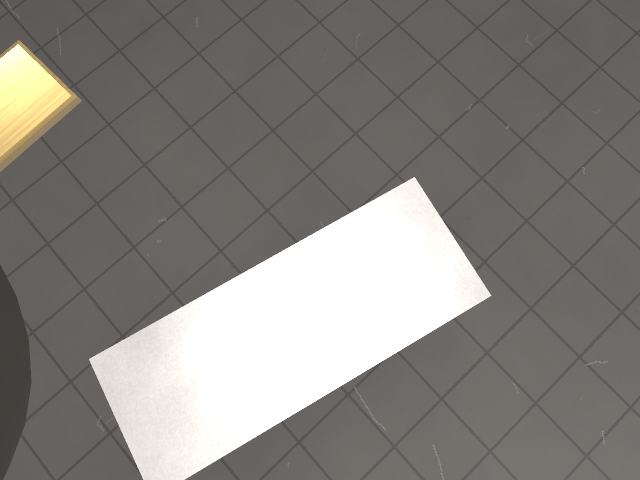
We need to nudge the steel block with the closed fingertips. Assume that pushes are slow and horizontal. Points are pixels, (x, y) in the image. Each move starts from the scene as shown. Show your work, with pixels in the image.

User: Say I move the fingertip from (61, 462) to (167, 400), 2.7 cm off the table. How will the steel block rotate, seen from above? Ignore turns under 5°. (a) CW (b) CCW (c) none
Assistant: Center of mass: (295, 327)
The line of the push goes through the center of mass.
That leaves almost no lever to turn it.
Answer: c

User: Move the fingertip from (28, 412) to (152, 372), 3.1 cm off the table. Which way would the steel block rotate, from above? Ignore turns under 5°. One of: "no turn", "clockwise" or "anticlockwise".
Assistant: Center of mass: (295, 327)
The line of the push goes through the center of mass.
That leaves almost no lever to turn it.
Answer: no turn

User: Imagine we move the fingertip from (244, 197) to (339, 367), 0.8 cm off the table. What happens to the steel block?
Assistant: Center of mass: (295, 327)
Looking along the push, its line passes 0.7 cm left of the center of mass.
Pushing on the left turns it clockwise.
Answer: It slides, and turns clockwise by about 25° (seen from above).
